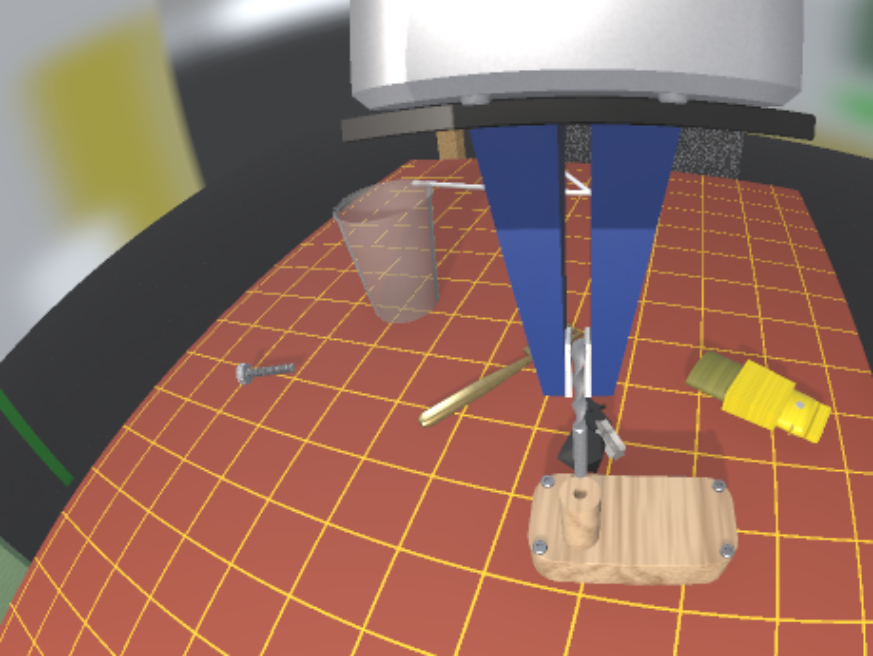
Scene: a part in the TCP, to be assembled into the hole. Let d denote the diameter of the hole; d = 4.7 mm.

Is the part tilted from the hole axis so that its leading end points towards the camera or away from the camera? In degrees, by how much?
3° away
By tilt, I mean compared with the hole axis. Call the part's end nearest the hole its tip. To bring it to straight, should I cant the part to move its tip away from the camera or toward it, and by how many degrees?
Tip toward the camera, 3°
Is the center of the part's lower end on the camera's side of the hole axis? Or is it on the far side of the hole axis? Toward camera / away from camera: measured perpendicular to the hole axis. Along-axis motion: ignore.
far side
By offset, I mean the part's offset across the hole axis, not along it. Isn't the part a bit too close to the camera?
No
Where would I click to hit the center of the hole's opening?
(580,493)
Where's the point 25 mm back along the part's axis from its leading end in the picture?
(579,428)
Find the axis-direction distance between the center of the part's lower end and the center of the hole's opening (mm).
9.4
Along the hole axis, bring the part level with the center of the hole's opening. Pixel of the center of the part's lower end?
(580,488)
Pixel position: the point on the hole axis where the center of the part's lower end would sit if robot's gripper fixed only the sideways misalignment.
(580,478)
